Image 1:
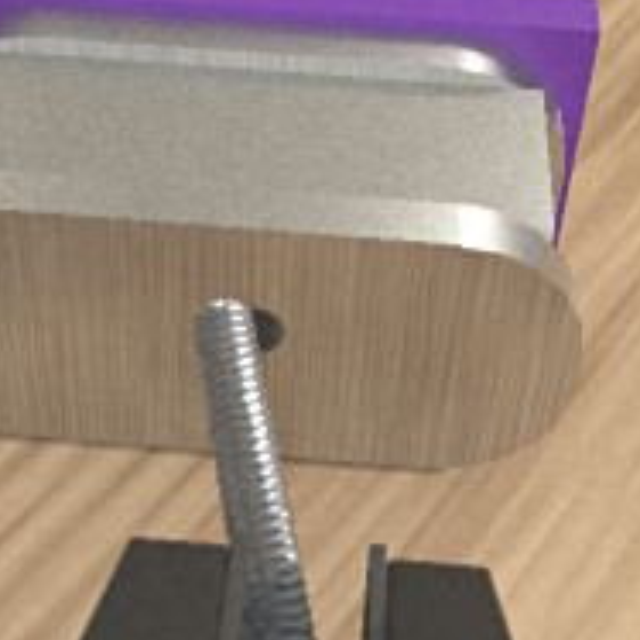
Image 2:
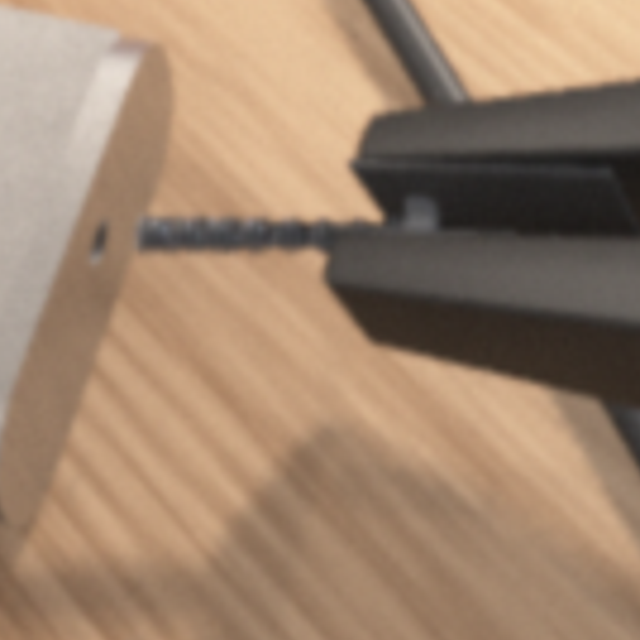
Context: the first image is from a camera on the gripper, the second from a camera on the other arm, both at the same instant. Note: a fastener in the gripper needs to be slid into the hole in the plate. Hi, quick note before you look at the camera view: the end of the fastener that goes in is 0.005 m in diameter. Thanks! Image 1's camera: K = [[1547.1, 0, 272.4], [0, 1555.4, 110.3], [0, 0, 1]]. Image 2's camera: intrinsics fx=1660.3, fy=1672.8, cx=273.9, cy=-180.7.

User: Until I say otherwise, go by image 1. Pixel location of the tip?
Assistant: [221, 318]
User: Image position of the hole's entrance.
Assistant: [251, 330]
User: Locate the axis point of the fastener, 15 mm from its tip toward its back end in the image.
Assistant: [249, 472]
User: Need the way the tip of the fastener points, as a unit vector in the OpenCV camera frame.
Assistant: [-0.16, -0.64, 0.75]
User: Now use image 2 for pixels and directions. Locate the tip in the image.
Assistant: [139, 234]
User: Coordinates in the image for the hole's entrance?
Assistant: [100, 241]
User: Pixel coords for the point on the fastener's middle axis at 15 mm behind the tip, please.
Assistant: [258, 235]
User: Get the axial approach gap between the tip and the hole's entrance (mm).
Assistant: 7.4
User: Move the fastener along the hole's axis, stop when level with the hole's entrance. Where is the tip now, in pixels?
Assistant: [83, 221]
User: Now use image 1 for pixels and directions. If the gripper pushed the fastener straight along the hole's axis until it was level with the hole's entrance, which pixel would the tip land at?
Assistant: [230, 252]
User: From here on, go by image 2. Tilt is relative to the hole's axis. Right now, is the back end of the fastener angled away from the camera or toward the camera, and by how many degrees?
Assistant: Away from the camera, 6 degrees
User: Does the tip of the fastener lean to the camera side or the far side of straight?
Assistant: It leans to the camera side, by 6°.
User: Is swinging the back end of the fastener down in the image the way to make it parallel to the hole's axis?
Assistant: yes
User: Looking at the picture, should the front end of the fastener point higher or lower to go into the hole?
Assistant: higher
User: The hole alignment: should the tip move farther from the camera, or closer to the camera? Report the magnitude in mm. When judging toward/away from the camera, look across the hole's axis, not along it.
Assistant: 9.5 mm farther
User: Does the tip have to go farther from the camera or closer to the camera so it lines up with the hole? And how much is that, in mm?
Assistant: 9.5 mm farther
